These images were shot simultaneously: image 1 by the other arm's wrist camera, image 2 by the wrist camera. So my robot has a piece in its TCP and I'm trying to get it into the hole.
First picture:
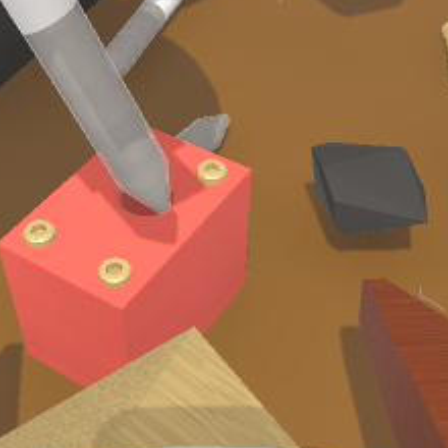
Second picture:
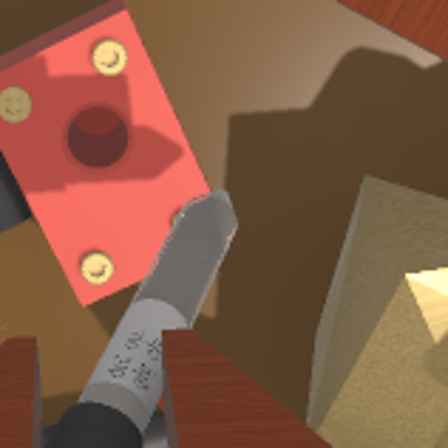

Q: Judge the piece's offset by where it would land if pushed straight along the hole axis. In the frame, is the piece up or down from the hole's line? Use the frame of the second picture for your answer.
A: It's down from the line in the frame.
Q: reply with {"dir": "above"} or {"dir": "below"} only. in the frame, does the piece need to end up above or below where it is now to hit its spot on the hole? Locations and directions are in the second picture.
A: {"dir": "above"}
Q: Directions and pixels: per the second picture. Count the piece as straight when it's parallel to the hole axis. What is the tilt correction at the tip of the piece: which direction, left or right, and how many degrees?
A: Left, 19°
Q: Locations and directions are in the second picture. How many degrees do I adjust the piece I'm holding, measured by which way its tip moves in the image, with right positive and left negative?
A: -19°
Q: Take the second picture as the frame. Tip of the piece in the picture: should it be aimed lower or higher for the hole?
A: lower
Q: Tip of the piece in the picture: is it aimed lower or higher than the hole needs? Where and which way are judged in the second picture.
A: higher
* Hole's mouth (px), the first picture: (146, 193)
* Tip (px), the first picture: (164, 209)
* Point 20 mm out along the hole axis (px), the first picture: (140, 106)
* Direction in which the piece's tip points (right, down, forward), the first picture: [0.44, 0.67, 0.59]
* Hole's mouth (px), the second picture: (97, 139)
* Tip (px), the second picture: (221, 195)
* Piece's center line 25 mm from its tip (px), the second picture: (176, 284)
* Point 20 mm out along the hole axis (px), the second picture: (97, 163)
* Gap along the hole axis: 14 mm
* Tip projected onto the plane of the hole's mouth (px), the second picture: (212, 175)
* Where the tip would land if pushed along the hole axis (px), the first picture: (167, 270)
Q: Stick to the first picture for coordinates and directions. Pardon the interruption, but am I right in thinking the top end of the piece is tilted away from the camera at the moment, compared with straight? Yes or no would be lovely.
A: Yes
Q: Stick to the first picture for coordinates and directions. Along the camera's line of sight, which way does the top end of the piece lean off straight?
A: Away from the camera
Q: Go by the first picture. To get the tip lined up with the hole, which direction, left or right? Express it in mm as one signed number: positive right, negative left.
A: -3
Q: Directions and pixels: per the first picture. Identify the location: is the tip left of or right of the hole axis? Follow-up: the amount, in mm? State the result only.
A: 3 mm right
